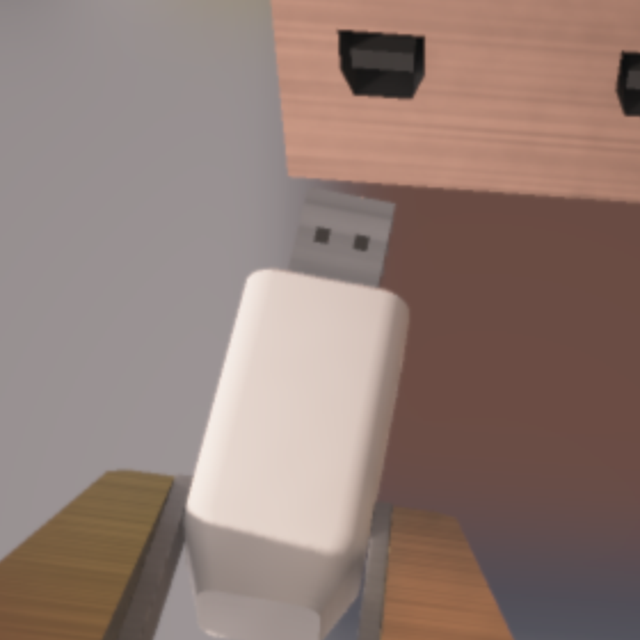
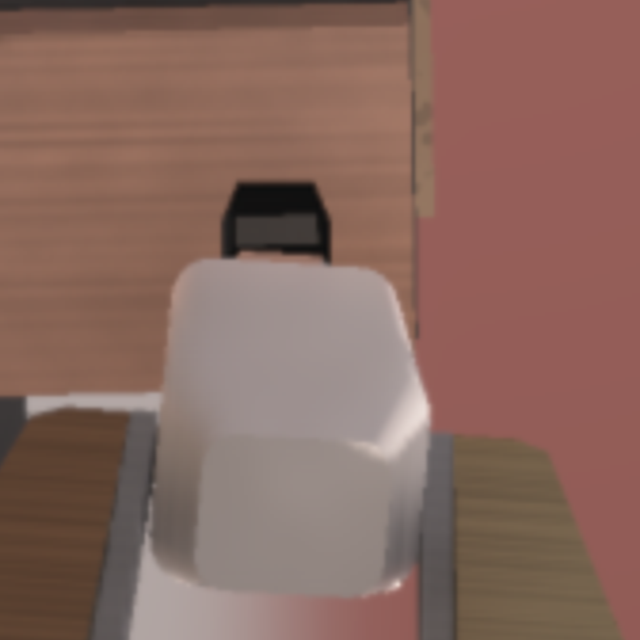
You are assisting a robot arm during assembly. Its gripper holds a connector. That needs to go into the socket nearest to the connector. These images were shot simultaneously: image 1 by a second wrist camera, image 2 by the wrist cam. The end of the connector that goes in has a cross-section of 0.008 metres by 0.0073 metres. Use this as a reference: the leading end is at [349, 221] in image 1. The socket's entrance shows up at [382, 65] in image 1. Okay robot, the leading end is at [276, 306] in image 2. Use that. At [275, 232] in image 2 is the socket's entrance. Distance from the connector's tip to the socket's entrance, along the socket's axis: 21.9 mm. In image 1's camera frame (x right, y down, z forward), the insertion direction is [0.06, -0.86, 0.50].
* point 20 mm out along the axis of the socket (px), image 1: [362, 209]
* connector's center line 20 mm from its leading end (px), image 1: [311, 390]
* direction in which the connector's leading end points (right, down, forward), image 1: [0.12, -0.86, 0.49]
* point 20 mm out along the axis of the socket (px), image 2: [263, 296]
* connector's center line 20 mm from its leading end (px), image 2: [283, 388]
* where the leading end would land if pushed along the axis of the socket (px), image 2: [288, 235]
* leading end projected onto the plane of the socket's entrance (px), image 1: [372, 63]
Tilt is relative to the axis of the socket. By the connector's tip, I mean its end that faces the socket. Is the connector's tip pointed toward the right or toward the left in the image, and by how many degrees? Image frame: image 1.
Toward the right, 3°
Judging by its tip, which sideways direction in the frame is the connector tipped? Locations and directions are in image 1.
Right
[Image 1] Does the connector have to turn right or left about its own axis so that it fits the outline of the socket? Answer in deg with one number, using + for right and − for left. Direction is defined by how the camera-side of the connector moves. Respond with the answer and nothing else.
-6
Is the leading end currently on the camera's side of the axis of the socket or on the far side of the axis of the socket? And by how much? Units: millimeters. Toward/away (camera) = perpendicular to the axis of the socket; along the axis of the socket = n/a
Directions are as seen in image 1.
0.1 mm to the camera's side
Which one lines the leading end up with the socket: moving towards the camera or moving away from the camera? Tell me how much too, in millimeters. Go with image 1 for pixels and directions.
0.1 mm away
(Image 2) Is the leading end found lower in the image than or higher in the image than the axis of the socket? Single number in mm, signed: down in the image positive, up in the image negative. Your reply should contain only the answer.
0.2
